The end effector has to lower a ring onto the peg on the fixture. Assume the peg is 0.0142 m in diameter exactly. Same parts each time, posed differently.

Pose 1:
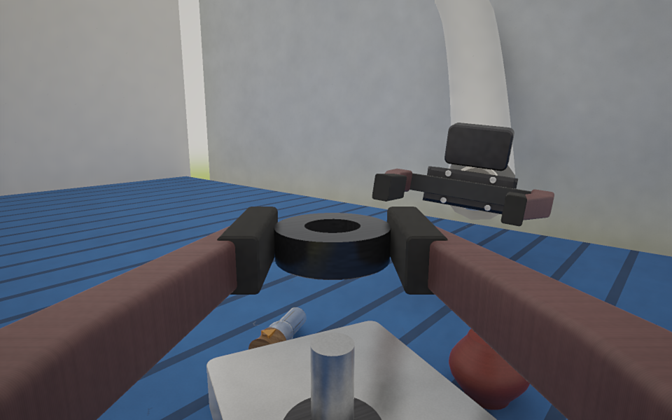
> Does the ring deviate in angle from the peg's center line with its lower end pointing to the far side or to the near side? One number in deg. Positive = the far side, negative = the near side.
0
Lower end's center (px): (332, 258)
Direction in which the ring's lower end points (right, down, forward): [0.00, 0.98, 0.20]

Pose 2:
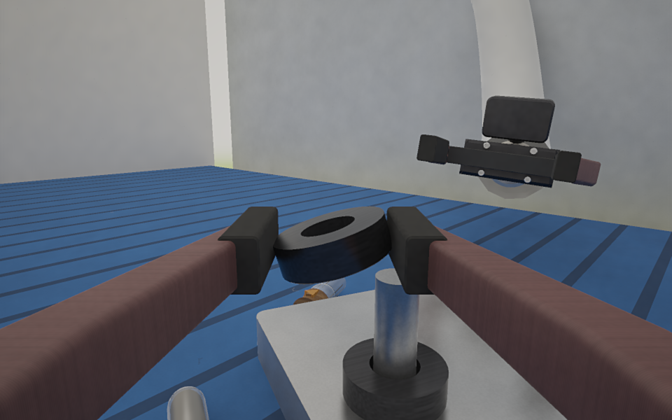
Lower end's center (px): (337, 257)
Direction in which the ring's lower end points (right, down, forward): [0.28, 0.94, 0.20]

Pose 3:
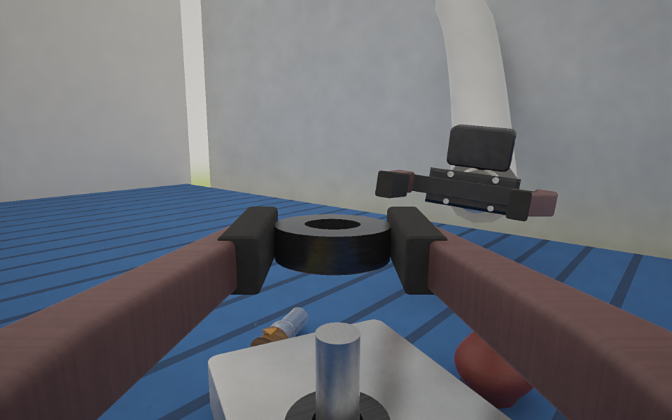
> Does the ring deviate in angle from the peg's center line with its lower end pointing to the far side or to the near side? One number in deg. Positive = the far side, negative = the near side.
-2
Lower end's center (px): (332, 257)
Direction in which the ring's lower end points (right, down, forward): [-0.01, 0.99, 0.14]
